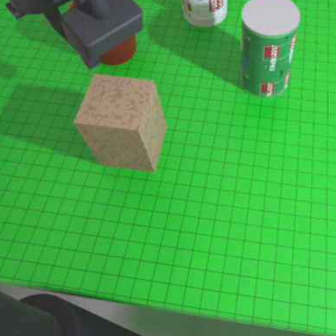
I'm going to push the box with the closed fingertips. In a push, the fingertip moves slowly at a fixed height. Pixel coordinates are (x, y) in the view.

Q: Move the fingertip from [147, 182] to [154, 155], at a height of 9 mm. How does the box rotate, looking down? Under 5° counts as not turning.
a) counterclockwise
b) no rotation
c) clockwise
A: a

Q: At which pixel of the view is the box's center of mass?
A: [125, 125]

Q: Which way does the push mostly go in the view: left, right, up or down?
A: up
